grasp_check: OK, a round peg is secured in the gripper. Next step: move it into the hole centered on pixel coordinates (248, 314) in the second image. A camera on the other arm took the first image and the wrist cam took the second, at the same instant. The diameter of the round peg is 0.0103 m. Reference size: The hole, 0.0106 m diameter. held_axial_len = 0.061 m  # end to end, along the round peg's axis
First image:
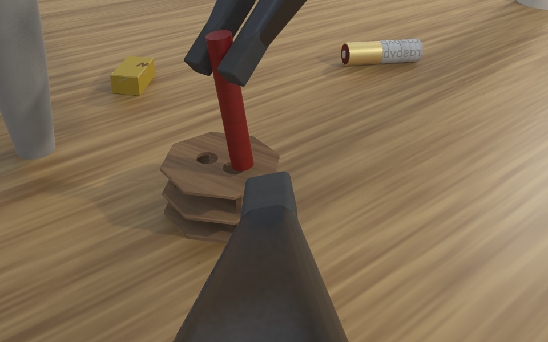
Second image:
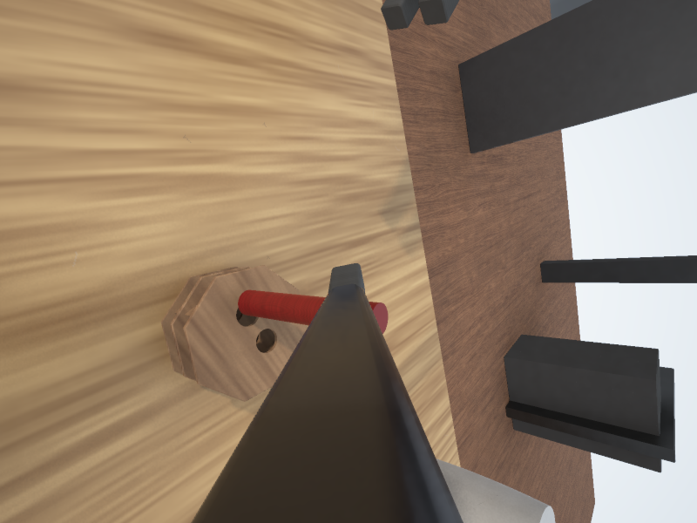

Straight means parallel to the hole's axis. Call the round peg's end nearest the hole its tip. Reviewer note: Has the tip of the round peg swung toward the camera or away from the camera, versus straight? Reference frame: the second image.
The tip has swung 9° toward the camera.

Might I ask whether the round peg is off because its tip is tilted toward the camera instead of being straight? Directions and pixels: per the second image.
Yes

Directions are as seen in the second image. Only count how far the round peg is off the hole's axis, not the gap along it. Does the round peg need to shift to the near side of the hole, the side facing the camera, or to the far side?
far

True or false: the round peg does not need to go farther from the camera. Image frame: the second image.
False

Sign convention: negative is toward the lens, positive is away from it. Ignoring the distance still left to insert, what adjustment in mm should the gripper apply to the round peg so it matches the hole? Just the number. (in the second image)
3

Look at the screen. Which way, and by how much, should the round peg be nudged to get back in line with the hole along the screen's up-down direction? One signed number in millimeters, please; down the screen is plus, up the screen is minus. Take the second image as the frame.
+5 mm

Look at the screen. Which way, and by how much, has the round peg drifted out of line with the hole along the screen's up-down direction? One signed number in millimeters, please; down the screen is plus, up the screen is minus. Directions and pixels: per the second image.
-5 mm
